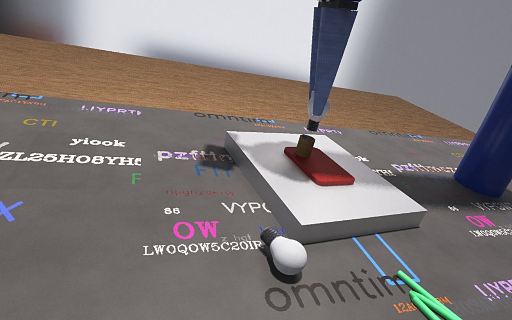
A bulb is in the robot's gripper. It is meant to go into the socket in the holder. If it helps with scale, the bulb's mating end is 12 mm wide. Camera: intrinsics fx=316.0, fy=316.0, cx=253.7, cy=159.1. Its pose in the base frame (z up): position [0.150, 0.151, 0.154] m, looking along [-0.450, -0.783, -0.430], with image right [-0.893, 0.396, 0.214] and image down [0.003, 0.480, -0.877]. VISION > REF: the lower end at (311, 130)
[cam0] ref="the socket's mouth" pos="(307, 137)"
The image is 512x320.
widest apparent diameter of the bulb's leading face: 11 px
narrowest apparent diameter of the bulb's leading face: 3 px
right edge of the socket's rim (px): (313, 139)
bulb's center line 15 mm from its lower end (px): (315, 116)
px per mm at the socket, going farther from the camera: 0.3
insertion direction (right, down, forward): [-0.21, 0.88, 0.43]
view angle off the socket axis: 71 degrees
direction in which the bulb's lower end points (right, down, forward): [-0.21, 0.88, 0.43]
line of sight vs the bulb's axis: 72 degrees
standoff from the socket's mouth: 9.3 mm
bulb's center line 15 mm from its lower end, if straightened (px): (315, 116)
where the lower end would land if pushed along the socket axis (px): (308, 138)
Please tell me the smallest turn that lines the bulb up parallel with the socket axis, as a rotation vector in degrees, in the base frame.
[0, 0, 0]
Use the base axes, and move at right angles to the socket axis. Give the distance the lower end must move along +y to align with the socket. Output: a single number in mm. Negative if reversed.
-0.8
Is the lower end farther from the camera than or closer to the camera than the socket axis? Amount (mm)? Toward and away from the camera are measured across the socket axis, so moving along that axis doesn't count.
Hard to tell from this view: somewhere between 3.0 mm closer and 11.0 mm farther. A closer look or another angle would help.
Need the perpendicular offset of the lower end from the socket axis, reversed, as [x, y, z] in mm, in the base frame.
[0.8, -0.8, 0.0]
